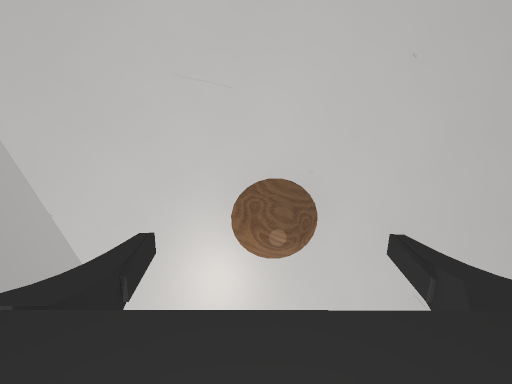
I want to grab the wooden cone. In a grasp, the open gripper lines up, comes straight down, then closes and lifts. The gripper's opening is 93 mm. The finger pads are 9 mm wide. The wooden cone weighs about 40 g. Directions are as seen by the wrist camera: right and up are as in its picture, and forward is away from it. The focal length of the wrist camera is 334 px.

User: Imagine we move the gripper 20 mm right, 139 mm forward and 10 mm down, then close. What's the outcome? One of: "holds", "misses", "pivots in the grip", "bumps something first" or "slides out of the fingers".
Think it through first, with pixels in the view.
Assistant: Open fingertips: [231, 229] and [345, 230]
Their height above the table: 23 mm
Way in: clear.
The fingers overlap it by 13 mm from their tips.
They meet a corner or a slope.
That's too steep for friction to hold.
Answer: slides out of the fingers
